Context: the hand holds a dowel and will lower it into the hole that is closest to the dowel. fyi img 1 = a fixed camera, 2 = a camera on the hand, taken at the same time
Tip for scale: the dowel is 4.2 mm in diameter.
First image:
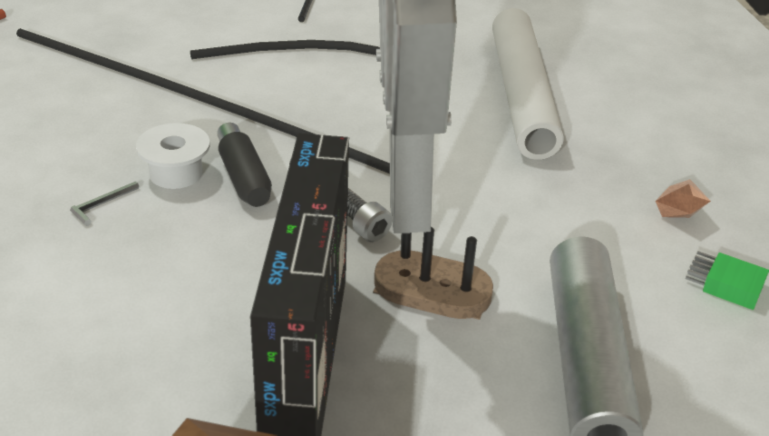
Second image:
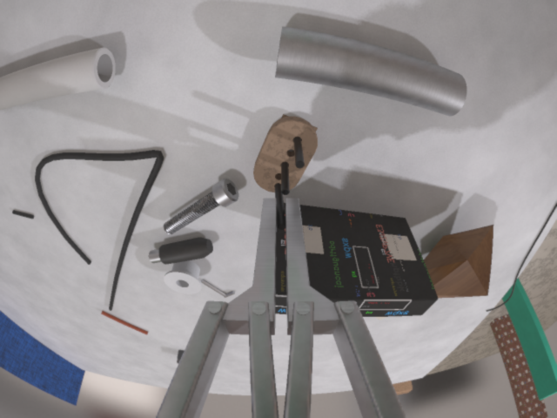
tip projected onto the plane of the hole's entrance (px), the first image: (404, 272)
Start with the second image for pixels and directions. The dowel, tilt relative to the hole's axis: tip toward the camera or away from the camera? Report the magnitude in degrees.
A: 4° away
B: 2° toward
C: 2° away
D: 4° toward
B
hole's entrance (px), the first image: (404, 272)
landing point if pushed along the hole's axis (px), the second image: (278, 176)
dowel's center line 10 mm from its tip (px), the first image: (406, 237)
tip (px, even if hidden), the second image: (278, 185)
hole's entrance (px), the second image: (279, 176)
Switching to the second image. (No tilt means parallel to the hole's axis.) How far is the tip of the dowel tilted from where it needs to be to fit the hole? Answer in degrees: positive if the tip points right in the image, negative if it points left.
-4°
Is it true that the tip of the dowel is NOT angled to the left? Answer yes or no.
no
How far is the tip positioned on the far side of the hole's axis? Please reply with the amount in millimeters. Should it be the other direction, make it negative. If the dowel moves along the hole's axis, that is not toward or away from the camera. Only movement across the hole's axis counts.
0
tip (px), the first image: (405, 256)
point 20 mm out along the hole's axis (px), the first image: (407, 233)
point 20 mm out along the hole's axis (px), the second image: (278, 198)
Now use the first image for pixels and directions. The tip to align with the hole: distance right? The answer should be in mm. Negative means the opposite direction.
0
